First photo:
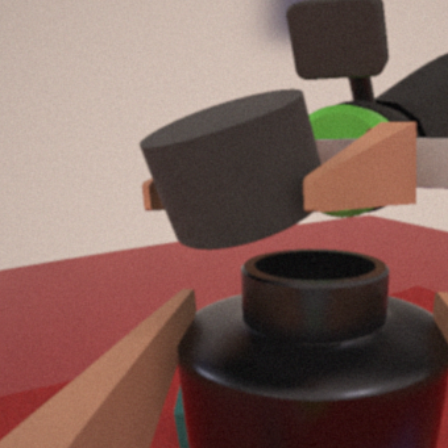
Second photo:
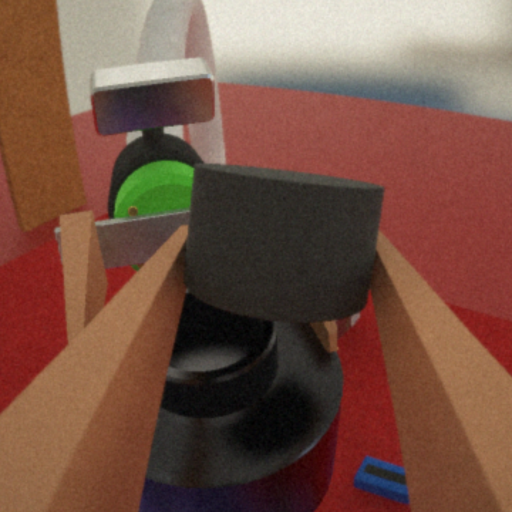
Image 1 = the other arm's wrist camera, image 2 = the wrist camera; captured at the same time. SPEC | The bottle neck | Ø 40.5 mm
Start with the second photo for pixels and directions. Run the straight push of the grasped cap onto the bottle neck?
No. Tilt the grasped cap's tail end 10° left and 20° towards the camera, pivoting on its leading end. Shift the grasped cap 19.8 mm left and 4.3 mm away from the camera. Then guide it straight on.
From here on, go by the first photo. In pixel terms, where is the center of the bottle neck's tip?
(315, 263)
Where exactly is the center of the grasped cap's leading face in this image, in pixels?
(250, 208)
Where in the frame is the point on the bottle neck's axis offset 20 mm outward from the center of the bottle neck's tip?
(315, 190)
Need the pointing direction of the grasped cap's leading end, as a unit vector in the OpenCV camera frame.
[0.24, 0.84, 0.49]
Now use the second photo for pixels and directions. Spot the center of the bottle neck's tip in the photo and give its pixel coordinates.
(201, 326)
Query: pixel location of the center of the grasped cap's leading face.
(275, 289)
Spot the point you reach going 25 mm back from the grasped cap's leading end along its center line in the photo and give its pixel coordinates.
(288, 188)
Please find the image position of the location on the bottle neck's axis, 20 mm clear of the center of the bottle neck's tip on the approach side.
(193, 266)
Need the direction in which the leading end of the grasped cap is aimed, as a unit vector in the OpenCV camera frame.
[-0.12, 0.99, 0.08]
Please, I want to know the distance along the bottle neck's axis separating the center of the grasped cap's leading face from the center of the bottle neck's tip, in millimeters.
14.3 mm
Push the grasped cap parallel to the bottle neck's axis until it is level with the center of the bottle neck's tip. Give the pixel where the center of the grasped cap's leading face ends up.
(276, 331)
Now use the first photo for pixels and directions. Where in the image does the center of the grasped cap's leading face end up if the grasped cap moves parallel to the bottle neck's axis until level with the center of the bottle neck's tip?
(251, 256)
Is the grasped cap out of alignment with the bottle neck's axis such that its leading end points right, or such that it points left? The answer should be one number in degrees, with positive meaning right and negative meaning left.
15
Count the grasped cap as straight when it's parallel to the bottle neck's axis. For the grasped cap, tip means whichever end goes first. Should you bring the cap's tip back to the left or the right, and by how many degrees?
The left, 15°
